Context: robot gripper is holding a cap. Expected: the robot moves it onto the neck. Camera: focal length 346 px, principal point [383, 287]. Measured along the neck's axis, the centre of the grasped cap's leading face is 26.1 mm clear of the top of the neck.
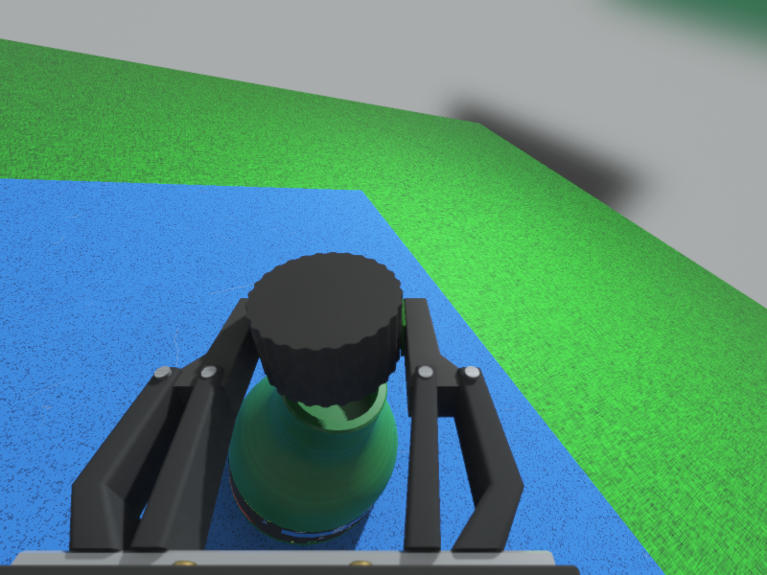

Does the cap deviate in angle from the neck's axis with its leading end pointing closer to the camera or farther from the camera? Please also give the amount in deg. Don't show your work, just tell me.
Closer, 1°

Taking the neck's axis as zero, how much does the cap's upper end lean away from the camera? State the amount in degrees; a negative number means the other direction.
1

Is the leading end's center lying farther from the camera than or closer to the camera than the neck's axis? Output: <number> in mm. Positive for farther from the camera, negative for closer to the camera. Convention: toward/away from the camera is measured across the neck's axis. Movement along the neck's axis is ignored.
-3.6

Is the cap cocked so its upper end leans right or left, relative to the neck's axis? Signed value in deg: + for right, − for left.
-16

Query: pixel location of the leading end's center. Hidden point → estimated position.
[333, 348]

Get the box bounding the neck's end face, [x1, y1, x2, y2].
[281, 338, 386, 429]

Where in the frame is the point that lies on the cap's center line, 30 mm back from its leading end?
[325, 292]

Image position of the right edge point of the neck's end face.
[385, 393]

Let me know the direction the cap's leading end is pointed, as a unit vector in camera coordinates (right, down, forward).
[0.00, 0.80, 0.61]

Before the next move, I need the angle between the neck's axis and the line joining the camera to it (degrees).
35°

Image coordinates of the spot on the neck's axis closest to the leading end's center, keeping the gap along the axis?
[347, 345]

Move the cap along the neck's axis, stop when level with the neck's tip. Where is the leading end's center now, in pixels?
[323, 382]

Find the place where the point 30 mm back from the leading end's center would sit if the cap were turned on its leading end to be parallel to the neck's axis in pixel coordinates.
[347, 297]

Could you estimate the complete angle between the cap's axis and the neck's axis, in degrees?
16°
